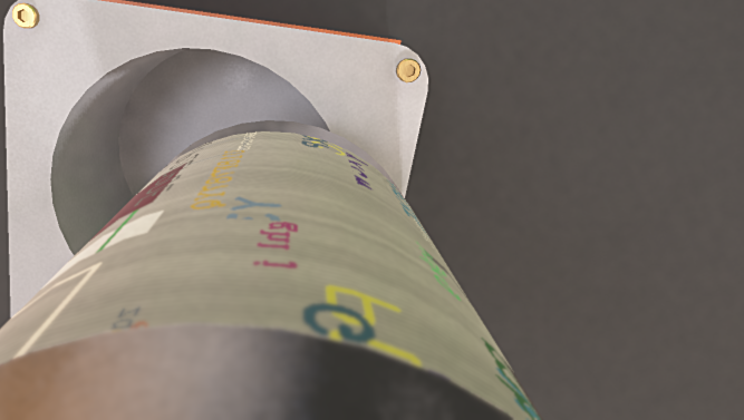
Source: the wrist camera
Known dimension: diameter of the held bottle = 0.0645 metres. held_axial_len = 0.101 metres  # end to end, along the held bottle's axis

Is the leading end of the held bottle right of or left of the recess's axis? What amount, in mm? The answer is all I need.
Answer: 21.5 mm right
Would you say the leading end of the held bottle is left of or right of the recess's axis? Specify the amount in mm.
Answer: 21.5 mm right
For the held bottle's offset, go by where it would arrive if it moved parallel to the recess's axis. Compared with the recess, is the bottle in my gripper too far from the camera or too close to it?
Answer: It's too far from the camera.
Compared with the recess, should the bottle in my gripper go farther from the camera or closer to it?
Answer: It should go closer to the camera.
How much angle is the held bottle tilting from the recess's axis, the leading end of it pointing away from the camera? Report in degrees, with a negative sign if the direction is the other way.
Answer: 0
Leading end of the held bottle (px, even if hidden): x=275, y=253
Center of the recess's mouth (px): x=198, y=199
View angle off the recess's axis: 24°
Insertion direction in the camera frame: [0.01, -0.26, 0.97]
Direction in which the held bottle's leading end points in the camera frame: [0.01, -0.26, 0.97]
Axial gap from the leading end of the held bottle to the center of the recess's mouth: 7.9 mm
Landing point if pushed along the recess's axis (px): x=277, y=238
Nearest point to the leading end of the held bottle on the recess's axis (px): x=191, y=211
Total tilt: 0°
